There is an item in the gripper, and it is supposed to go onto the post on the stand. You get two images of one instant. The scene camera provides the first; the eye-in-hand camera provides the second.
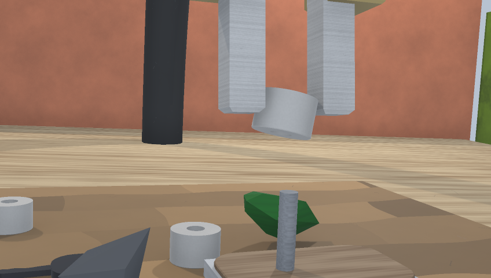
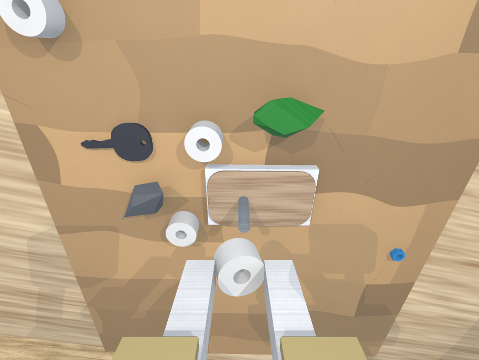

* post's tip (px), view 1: (288, 191)
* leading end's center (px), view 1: (280, 133)
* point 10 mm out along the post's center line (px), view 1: (290, 166)
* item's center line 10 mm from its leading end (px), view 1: (286, 108)
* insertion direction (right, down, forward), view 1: [-0.04, 0.99, 0.10]
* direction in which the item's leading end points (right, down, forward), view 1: [-0.21, 0.97, -0.09]
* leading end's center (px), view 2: (235, 256)
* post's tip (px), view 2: (244, 227)
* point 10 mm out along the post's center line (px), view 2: (244, 239)
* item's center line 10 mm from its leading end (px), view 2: (239, 269)
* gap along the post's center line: 22.9 mm
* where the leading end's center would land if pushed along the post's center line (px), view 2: (236, 228)
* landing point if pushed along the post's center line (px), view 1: (277, 192)
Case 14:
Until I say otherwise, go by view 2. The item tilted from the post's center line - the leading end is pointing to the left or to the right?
left
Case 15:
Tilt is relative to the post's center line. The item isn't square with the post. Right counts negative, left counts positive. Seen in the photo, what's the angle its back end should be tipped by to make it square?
13°
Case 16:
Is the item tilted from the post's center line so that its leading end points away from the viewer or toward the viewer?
away
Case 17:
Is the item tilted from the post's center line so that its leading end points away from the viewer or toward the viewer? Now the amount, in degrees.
away, 7 degrees
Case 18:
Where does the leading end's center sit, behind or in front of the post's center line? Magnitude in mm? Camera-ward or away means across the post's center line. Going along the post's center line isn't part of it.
behind, 0.6 mm
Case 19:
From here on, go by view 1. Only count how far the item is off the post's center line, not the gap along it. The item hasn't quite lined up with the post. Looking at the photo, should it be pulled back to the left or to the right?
It should be pulled back to the right.
